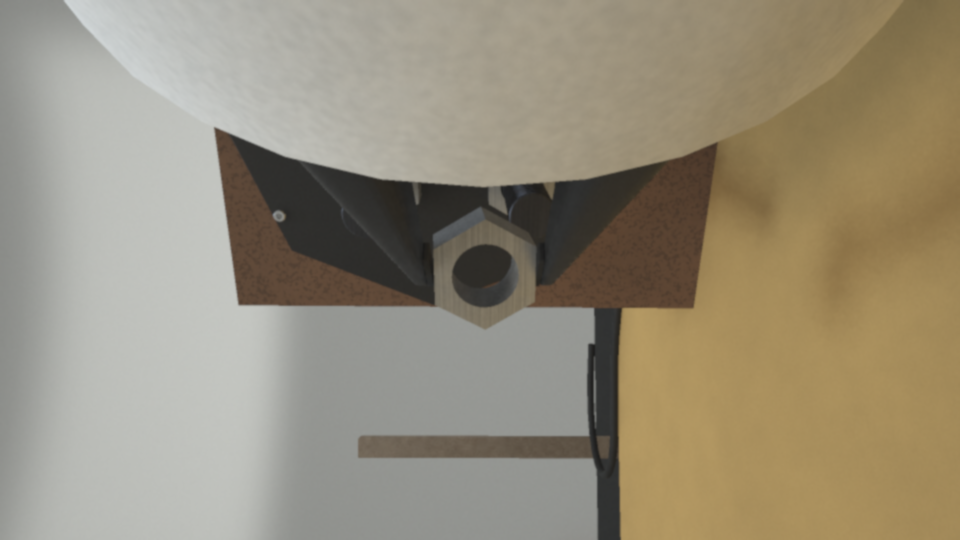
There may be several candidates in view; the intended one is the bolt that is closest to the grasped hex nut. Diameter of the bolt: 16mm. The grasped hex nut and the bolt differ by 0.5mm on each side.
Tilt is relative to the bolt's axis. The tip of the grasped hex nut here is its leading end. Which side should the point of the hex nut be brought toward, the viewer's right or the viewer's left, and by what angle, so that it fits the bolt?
The viewer's right, 4°
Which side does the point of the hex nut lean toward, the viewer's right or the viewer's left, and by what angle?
The viewer's left, 4°
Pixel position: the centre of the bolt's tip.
(532, 216)
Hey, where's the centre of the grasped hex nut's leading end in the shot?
(480, 259)
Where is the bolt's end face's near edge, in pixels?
(529, 195)
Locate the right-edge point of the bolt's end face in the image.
(555, 212)
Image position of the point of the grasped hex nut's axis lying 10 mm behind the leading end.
(484, 271)
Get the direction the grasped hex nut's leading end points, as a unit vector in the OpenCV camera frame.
[-0.09, -0.34, 0.94]
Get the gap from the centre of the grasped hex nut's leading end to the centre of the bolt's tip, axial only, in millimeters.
31.8
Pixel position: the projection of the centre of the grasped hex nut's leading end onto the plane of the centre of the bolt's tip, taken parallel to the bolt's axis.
(479, 227)
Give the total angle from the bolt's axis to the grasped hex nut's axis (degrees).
4
